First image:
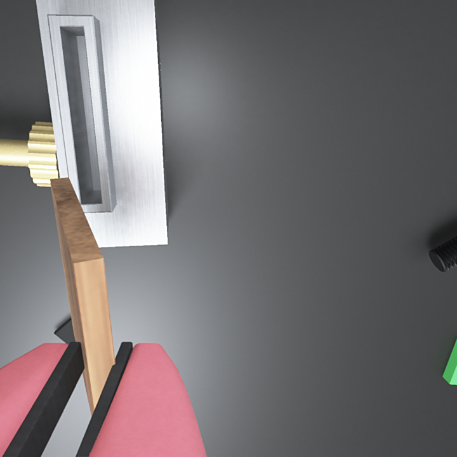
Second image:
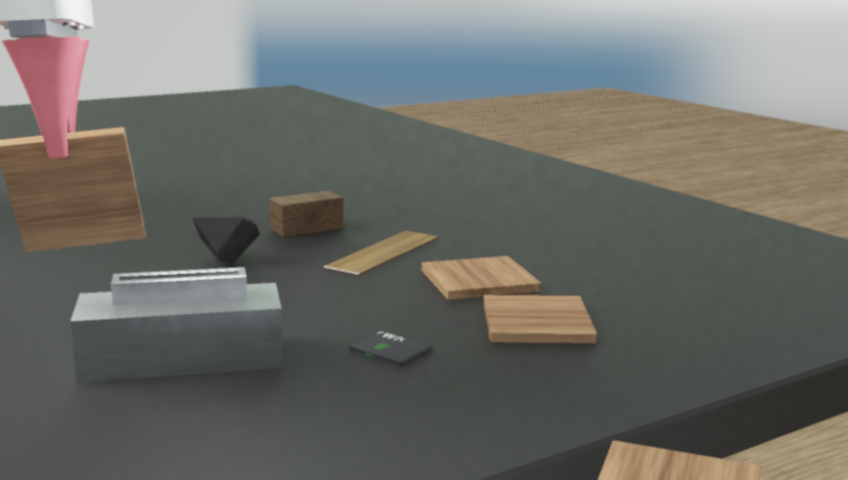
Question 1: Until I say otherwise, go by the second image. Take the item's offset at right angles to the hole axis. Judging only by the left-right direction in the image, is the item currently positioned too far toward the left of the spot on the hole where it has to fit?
Yes
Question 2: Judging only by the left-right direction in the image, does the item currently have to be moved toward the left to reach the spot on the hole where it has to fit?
No
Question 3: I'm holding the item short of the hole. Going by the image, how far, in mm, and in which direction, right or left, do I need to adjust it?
39 mm, right
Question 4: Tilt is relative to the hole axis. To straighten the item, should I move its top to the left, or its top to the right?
Top to the right
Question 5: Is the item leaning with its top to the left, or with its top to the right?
Top to the left
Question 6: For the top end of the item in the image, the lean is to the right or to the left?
left
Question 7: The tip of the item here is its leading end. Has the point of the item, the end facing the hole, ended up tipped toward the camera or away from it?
Away from it
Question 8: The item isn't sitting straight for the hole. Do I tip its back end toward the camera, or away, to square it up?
Away
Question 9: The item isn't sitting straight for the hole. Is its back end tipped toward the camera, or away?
Toward
